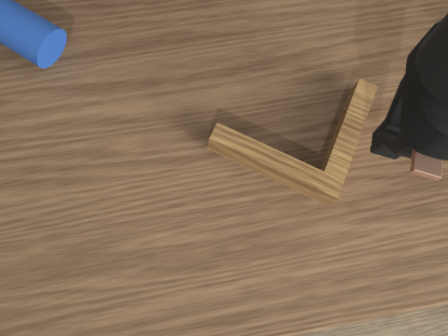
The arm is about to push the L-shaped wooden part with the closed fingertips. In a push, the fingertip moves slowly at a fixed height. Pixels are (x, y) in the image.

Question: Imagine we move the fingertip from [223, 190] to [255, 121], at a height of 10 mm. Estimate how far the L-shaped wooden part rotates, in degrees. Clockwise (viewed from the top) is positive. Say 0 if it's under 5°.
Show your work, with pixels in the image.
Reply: In the image, it goes mostly up.
The center of mass is at [308, 148].
The push's line passes left of the center of mass.
Pushing up, left of the center of mass, turns it clockwise.
Answer: 32
